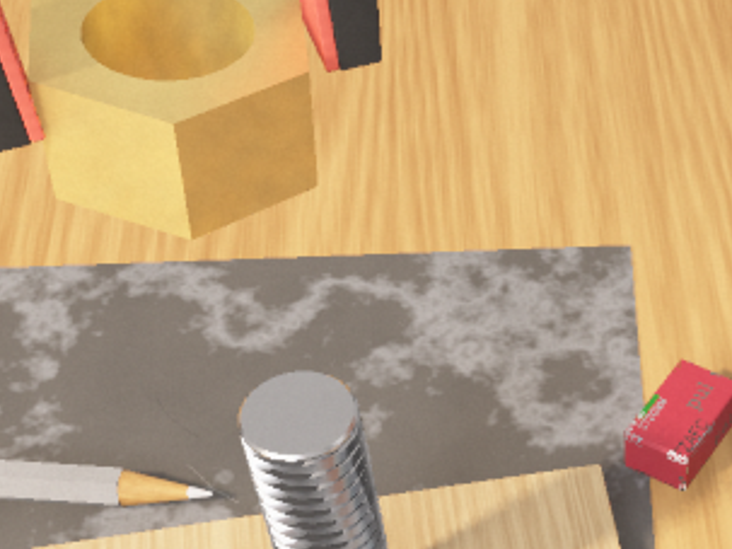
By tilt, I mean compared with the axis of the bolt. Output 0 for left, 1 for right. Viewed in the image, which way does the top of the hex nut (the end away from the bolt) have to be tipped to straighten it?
0
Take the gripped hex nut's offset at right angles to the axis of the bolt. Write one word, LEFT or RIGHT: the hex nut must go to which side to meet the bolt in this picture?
RIGHT
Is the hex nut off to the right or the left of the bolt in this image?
The left
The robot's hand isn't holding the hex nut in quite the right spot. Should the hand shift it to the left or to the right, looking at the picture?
It should shift it to the right.
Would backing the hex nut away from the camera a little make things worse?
No
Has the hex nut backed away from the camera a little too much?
No
